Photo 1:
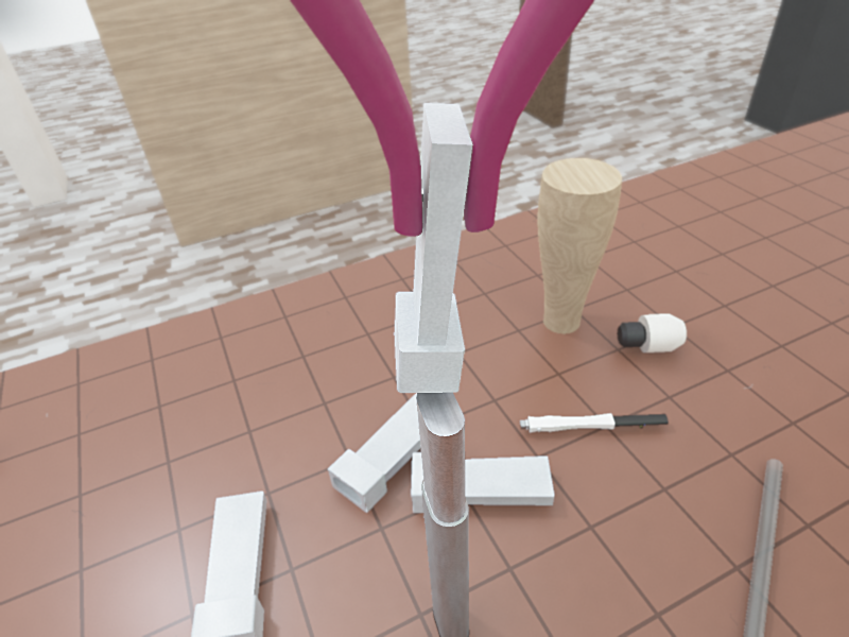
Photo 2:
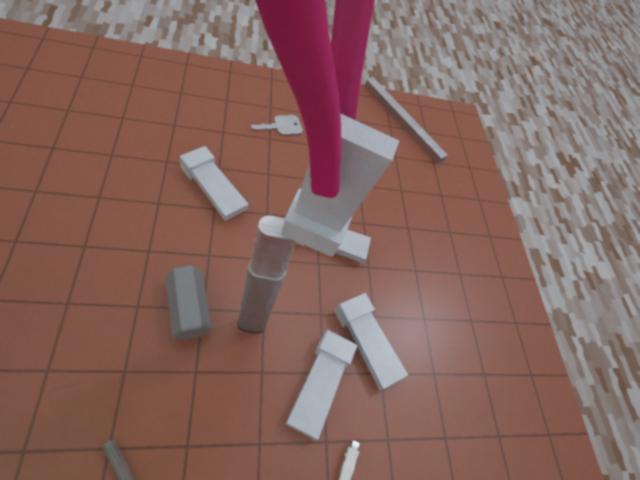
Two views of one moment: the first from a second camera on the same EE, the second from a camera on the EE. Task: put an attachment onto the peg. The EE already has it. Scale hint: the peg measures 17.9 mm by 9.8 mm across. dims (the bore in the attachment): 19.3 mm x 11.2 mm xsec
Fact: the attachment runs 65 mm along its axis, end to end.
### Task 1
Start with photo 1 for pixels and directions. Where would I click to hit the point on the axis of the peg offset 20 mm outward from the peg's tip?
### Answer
(436, 352)

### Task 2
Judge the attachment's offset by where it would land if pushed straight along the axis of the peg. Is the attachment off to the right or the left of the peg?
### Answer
It's off to the left.

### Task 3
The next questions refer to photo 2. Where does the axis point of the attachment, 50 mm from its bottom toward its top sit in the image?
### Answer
(345, 164)

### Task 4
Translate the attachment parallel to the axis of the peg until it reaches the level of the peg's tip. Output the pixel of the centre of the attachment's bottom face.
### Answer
(310, 235)

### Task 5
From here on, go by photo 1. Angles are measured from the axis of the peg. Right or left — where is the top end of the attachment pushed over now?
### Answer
It is pushed over to the right.

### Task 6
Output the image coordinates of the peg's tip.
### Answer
(439, 408)

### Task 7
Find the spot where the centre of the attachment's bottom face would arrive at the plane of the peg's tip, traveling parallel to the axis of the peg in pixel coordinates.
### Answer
(425, 371)

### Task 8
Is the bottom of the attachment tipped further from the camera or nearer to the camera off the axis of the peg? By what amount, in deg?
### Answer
Nearer, 2°

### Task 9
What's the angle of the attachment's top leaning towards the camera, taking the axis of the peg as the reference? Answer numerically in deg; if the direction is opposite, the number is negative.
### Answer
-2

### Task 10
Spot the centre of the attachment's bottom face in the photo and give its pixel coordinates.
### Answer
(424, 361)

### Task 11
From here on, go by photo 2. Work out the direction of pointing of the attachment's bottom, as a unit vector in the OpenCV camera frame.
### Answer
[-0.22, 0.39, 0.90]

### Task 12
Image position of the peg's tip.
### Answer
(279, 227)

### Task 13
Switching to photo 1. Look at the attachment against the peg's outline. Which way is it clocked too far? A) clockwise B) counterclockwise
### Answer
A

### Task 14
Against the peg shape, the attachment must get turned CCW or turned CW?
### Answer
CCW

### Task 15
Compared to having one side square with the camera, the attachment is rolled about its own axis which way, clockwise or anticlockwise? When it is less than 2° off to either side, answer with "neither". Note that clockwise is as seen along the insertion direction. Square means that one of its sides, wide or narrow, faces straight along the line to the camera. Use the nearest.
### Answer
Anticlockwise

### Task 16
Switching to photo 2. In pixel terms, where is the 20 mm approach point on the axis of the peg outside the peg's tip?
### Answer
(287, 200)

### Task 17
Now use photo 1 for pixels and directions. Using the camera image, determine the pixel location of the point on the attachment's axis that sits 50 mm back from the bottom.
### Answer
(440, 190)

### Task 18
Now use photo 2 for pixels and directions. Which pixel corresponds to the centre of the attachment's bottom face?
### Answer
(312, 230)

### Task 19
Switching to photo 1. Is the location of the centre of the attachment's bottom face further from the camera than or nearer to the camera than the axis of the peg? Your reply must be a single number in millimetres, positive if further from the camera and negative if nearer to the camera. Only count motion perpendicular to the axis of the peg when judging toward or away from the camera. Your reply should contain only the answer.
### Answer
13

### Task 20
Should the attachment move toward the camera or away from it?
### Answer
toward
